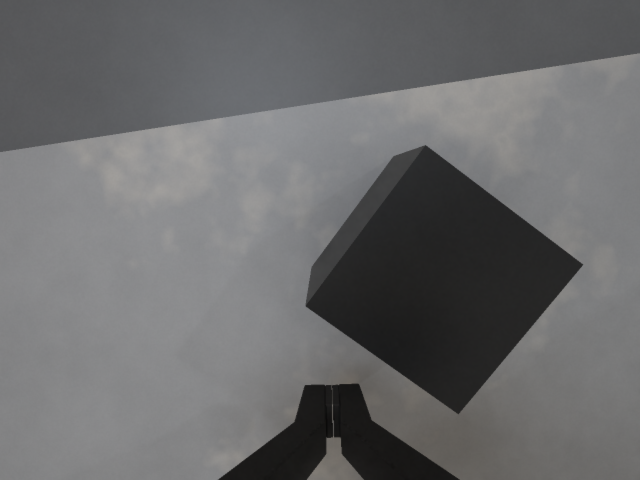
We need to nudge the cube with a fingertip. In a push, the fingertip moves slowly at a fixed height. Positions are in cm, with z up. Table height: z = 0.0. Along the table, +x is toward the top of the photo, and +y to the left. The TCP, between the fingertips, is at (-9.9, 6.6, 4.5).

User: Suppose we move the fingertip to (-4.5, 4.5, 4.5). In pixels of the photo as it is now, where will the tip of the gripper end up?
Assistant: (394, 252)

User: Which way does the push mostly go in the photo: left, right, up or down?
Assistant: up

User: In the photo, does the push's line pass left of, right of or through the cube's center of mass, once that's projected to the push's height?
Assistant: Left of it

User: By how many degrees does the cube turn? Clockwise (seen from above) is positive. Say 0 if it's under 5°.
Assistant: 21

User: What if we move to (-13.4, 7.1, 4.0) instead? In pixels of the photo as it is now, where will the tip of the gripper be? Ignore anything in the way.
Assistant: (317, 479)
